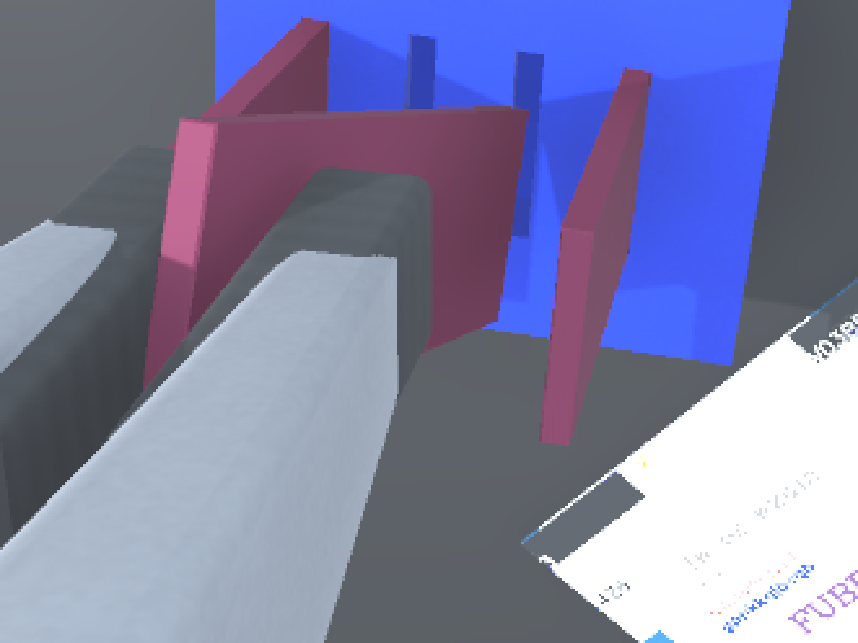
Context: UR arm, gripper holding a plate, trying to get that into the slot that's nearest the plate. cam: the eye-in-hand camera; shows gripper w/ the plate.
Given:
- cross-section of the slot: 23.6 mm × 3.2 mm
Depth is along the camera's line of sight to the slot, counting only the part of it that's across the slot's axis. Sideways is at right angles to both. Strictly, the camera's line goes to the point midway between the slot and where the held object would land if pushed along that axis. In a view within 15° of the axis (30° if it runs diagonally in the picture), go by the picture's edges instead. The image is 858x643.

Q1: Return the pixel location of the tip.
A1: [501, 212]
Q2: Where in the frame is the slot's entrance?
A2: [522, 146]
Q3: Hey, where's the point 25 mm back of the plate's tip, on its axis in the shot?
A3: [400, 236]
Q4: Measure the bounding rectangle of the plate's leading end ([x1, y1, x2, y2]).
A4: [474, 105, 529, 320]
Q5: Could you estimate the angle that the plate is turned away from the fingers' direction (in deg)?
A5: 25
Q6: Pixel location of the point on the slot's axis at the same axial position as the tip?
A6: [505, 180]
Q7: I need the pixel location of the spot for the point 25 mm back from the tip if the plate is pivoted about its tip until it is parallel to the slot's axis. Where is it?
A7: [438, 342]
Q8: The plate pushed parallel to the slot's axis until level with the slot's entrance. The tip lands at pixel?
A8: [519, 177]
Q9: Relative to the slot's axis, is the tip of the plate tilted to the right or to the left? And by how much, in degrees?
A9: 17° right
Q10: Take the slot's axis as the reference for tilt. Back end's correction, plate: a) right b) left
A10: a
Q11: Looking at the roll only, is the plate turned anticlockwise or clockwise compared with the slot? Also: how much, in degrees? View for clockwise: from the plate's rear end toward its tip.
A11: 3° anticlockwise
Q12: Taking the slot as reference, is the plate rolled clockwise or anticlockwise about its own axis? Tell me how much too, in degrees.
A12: 3° anticlockwise
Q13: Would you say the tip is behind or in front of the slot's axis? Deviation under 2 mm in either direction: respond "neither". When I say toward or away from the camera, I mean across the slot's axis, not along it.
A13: behind
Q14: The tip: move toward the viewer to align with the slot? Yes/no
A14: yes
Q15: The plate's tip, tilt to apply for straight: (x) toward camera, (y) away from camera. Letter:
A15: x
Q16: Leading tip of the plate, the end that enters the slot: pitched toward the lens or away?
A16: Away
